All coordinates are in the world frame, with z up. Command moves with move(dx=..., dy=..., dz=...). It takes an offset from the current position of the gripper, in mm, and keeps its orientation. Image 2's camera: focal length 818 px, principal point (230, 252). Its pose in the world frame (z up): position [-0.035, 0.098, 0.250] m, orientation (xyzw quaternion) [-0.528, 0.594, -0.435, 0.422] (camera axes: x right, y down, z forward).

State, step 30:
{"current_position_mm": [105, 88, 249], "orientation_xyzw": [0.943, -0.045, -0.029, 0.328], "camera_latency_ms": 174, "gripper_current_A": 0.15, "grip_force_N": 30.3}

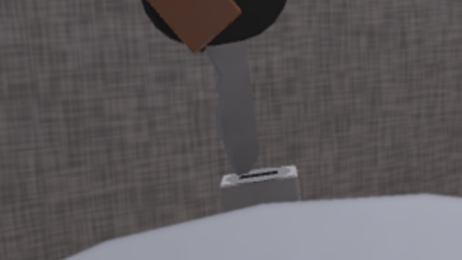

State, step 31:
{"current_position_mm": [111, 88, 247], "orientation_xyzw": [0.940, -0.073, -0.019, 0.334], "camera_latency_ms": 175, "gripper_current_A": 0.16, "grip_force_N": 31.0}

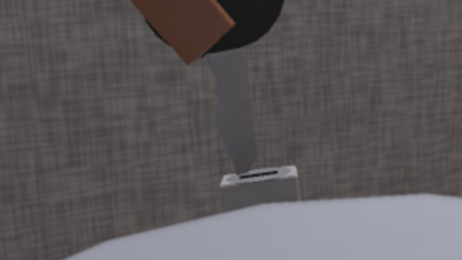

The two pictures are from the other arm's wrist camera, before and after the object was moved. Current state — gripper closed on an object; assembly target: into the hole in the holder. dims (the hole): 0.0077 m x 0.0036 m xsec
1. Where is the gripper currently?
[111, 88, 247]
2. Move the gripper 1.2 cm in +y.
move(dx=0, dy=12, dz=0)
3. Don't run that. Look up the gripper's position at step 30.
[105, 88, 249]
